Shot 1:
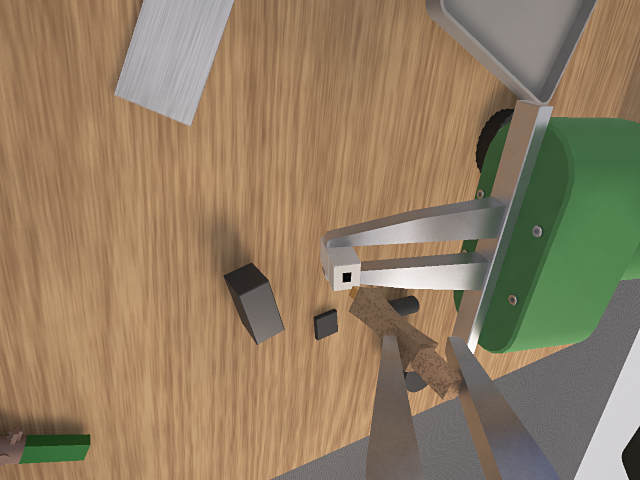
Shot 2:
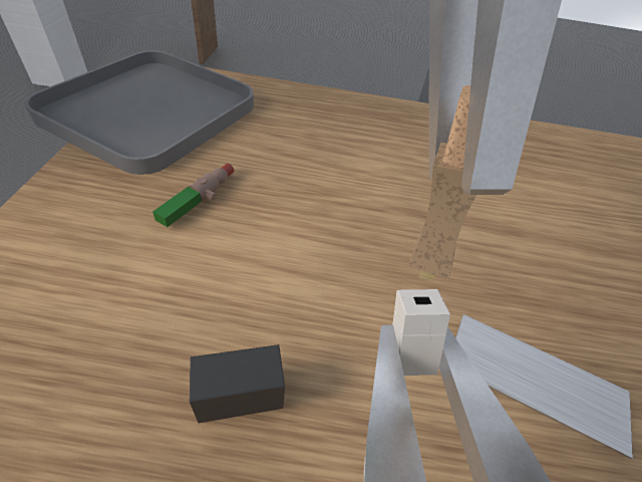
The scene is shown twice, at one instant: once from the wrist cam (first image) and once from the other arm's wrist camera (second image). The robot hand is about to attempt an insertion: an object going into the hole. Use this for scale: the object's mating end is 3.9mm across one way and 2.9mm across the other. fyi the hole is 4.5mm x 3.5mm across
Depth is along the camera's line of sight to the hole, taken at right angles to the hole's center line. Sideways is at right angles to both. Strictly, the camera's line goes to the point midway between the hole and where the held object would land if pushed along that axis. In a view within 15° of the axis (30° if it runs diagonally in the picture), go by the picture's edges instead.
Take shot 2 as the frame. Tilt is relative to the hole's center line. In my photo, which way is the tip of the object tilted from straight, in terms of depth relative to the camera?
Away from the camera
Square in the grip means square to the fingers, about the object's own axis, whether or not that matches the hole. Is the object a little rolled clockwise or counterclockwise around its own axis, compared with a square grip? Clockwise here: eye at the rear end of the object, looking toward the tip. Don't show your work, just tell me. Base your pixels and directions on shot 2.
Clockwise
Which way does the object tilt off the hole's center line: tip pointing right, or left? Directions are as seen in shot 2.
Left
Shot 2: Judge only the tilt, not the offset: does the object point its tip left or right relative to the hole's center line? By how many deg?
Left, 5°
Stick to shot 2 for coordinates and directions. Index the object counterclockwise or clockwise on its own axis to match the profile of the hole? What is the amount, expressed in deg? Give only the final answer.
Counterclockwise, 24°
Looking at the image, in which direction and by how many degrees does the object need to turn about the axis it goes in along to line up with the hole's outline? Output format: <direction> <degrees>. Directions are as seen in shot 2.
counterclockwise 24
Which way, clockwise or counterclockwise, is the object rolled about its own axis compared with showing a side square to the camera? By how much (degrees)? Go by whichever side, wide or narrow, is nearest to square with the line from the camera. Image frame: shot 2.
Unclear from this view: somewhere between 18° clockwise and 10° counterclockwise. A closer look or another angle would help.
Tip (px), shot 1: (353, 290)
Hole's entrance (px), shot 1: (346, 277)
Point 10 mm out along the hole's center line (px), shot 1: (354, 292)
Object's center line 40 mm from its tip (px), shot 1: (429, 364)
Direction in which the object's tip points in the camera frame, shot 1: [-0.48, -0.44, 0.76]
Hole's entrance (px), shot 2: (422, 300)
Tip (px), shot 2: (426, 275)
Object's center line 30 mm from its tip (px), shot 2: (454, 186)
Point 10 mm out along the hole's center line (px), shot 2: (427, 270)
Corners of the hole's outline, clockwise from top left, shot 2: (413, 297), (428, 296), (432, 304), (416, 304)
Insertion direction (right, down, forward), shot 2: [0.00, 0.87, 0.49]
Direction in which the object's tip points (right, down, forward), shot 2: [0.01, 0.69, 0.72]
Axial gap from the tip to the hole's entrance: 8.5 mm
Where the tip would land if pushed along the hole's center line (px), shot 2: (422, 301)
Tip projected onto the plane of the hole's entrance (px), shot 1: (347, 277)
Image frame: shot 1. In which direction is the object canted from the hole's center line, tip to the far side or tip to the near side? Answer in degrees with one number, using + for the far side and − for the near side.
-8
